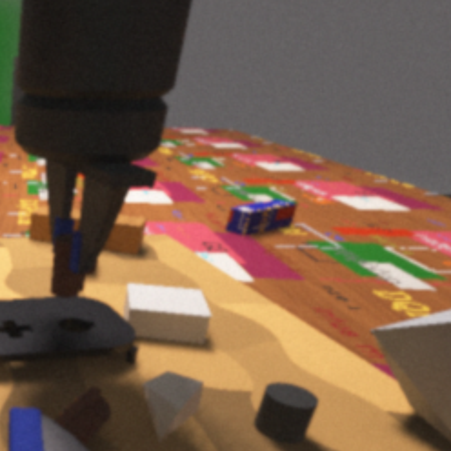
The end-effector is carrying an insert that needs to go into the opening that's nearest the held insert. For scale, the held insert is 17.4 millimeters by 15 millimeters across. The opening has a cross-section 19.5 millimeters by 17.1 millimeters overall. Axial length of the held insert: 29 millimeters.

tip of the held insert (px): (64, 291)
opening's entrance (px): (74, 324)
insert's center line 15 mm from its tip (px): (67, 264)
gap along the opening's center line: 14 mm
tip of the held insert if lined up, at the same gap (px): (78, 299)
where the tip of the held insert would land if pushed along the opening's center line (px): (61, 316)
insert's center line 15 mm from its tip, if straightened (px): (67, 264)

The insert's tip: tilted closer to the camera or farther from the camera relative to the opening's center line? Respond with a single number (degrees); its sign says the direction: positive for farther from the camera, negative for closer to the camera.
2

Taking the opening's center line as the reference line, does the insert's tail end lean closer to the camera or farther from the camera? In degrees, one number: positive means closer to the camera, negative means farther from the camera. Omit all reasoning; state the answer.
2

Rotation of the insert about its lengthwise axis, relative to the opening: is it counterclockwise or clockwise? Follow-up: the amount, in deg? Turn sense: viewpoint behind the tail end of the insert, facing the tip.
4 deg counterclockwise

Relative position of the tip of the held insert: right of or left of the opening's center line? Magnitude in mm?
7 mm left

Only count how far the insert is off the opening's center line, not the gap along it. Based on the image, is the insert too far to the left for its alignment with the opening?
Yes

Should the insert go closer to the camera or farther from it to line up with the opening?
Closer

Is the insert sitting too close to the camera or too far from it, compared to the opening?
Too far
